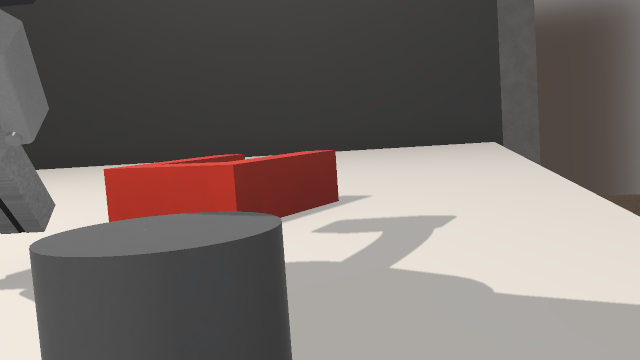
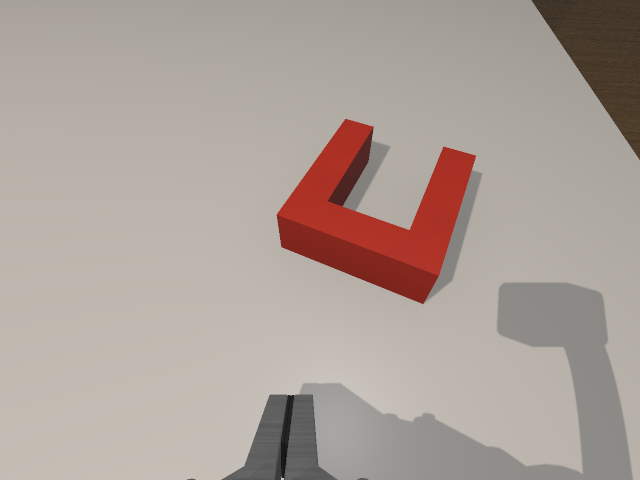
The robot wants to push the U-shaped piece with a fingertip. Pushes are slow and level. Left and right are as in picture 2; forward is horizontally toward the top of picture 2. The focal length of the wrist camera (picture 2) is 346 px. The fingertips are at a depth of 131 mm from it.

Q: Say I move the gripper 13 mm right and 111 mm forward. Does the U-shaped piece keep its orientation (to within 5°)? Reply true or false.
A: false

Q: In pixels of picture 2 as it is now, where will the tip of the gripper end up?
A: (323, 195)

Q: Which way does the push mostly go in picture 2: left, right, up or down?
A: up

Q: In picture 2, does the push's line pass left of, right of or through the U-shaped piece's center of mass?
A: Left of it
